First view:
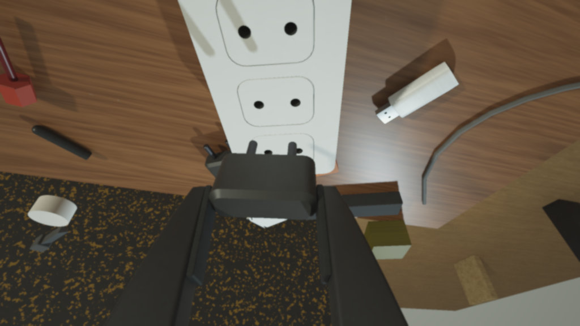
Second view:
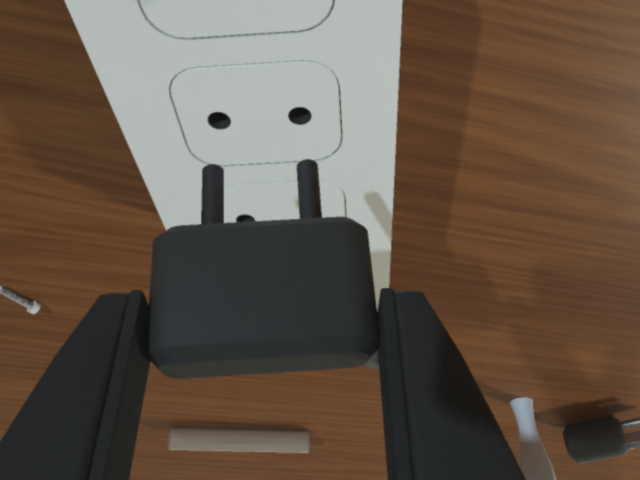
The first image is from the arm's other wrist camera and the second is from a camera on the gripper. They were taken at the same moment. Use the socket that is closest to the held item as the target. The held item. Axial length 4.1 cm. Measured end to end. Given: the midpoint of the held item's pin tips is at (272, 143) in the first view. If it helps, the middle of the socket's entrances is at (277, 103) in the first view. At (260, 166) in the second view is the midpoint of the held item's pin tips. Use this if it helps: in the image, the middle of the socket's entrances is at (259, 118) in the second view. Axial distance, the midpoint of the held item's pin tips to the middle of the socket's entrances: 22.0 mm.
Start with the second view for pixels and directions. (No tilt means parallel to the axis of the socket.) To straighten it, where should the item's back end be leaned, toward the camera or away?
It should be leaned toward the camera.
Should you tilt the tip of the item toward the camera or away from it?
away
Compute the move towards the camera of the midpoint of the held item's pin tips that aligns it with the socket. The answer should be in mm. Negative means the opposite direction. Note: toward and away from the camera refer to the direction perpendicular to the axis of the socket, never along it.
-7
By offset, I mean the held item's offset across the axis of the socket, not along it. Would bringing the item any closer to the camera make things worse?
Yes
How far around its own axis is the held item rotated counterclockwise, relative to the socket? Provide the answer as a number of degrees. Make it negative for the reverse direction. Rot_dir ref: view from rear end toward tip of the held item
-4.0
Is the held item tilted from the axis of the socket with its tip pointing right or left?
left
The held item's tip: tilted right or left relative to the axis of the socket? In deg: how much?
4.6 deg left
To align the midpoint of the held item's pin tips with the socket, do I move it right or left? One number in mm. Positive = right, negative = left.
-1
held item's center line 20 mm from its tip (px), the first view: (268, 171)
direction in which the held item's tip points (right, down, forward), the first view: [0.05, -0.64, 0.77]
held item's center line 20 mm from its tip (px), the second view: (262, 255)
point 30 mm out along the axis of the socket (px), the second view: (252, 218)
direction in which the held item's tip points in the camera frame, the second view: [-0.07, -0.90, 0.44]
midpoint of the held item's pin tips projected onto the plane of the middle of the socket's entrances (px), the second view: (264, 95)
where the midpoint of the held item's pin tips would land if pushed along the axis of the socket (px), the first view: (274, 114)
